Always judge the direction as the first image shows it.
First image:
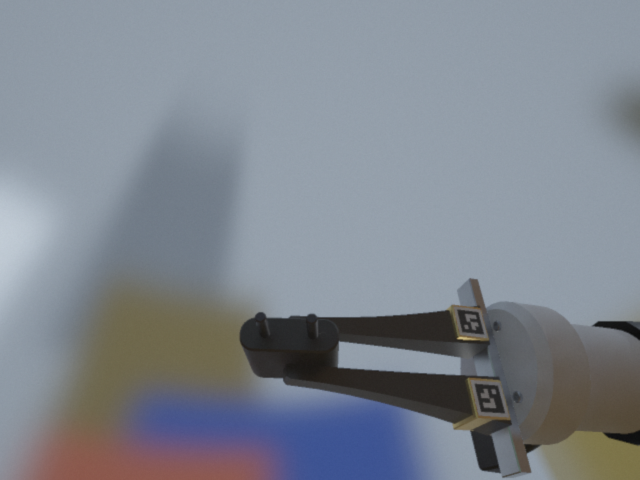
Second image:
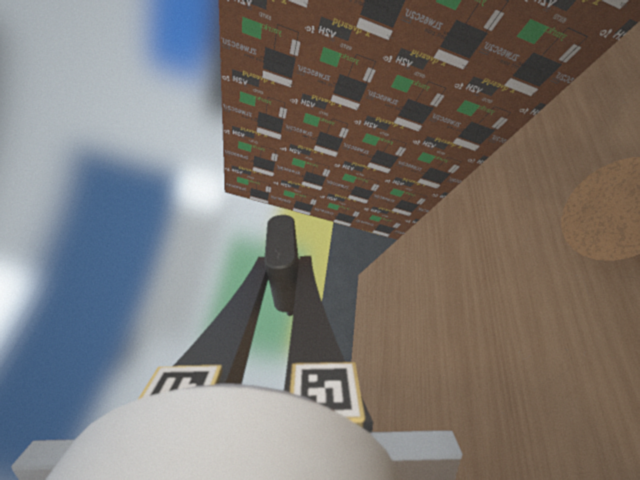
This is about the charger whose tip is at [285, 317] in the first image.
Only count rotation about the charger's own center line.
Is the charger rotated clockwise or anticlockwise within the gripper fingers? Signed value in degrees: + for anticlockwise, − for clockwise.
-4
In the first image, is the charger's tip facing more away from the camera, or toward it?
Toward
